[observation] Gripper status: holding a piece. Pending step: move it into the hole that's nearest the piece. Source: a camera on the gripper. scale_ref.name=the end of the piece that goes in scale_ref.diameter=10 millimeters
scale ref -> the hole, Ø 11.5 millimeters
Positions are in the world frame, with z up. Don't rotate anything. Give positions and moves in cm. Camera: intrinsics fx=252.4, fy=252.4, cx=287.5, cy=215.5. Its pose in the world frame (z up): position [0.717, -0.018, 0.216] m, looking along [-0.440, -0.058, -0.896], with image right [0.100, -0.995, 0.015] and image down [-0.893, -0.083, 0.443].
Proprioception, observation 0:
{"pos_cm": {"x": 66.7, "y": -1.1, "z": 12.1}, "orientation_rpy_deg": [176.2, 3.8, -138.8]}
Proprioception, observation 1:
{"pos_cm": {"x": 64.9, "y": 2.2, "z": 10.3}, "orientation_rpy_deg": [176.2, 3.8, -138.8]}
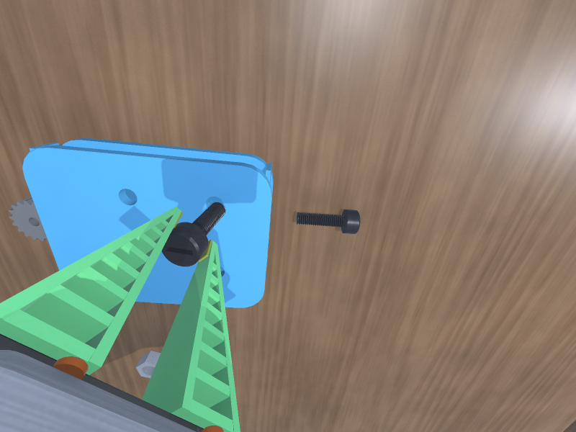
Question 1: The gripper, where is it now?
{"x": 64.9, "y": 2.2, "z": 10.3}

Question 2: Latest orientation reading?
[176.2, 3.8, -138.8]

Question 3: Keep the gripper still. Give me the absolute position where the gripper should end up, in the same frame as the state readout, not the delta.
{"x": 64.9, "y": 2.2, "z": 10.3}

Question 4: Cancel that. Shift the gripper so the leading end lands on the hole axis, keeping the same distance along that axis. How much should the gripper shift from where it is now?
{"x": -0.1, "y": 0.4, "z": 0.0}

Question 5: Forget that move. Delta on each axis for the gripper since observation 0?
{"x": -1.8, "y": 3.3, "z": -1.8}
